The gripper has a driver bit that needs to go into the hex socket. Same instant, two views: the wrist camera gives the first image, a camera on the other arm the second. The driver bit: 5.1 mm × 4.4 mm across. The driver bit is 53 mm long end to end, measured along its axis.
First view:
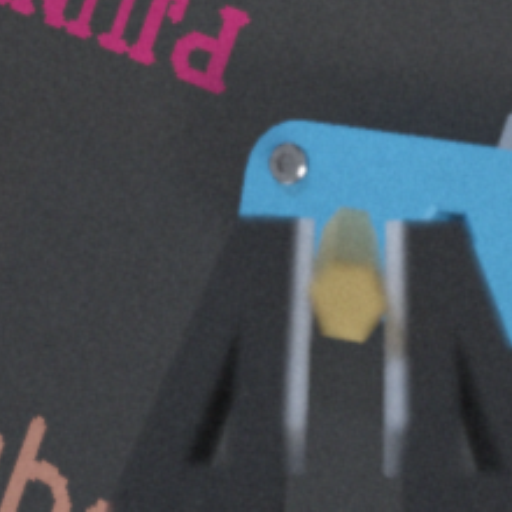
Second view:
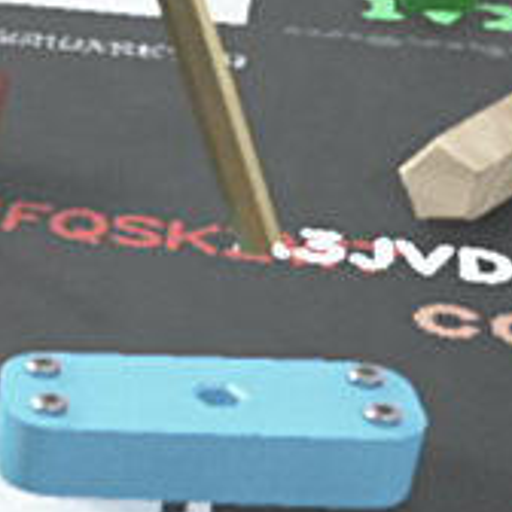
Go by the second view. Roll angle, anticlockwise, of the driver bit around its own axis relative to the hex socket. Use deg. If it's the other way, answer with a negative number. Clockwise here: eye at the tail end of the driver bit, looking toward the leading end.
-1
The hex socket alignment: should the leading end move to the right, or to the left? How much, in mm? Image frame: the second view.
left, 1.6 mm
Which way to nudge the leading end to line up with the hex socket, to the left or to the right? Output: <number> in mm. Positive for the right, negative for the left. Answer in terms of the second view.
-1.6
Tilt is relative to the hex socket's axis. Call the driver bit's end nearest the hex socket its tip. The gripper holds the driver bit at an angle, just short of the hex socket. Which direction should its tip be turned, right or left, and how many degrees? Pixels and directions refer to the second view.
Left, 25 degrees
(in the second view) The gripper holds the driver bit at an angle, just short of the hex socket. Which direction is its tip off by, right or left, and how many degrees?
Right, 25 degrees
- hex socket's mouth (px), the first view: (444, 236)
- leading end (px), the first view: (350, 231)
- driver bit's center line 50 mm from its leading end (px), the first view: (348, 294)
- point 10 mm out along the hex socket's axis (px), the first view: (407, 235)
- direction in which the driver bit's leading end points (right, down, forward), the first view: [0.01, 0.15, 0.99]
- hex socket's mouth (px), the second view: (219, 394)
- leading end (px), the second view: (260, 248)
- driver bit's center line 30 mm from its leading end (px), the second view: (187, 19)
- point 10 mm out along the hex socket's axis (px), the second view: (232, 323)
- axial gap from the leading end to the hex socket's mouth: 20.1 mm
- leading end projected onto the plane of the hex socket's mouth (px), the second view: (232, 394)
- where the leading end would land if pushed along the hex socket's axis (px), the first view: (430, 234)
